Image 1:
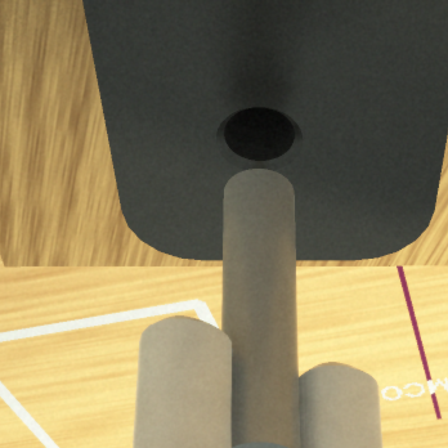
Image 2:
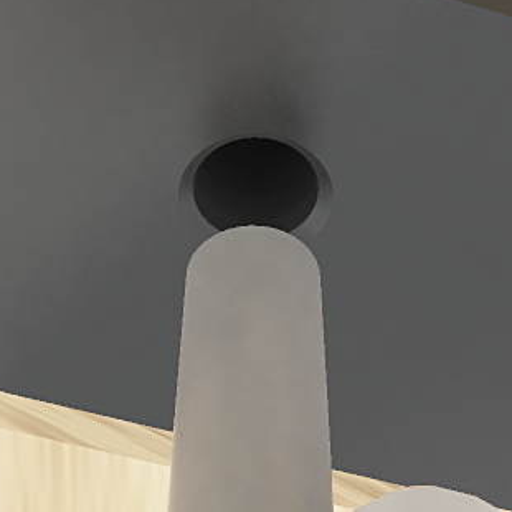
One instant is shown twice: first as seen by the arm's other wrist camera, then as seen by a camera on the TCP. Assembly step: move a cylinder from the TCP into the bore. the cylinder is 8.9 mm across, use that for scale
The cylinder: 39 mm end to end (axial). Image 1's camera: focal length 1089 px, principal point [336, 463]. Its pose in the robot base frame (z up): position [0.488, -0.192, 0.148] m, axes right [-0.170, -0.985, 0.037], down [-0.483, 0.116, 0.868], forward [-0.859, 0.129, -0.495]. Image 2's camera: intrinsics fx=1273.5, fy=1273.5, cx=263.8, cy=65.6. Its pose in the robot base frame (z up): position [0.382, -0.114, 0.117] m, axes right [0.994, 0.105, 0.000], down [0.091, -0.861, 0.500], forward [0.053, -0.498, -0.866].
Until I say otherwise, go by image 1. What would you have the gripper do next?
It's lined up and straight, so guide it straight in.
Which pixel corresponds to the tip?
[259, 194]
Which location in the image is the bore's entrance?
[259, 140]
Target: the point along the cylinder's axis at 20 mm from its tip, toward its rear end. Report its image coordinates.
[259, 321]
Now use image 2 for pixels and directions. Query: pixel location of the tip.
[253, 279]
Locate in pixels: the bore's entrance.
[255, 198]
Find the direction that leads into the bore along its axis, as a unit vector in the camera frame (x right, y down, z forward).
[0.00, -0.50, 0.87]
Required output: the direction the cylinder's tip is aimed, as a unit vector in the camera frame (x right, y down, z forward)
[0.00, -0.50, 0.87]
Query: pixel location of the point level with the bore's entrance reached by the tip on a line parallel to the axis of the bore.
[254, 197]
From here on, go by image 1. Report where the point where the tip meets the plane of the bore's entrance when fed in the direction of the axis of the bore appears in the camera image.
[259, 141]
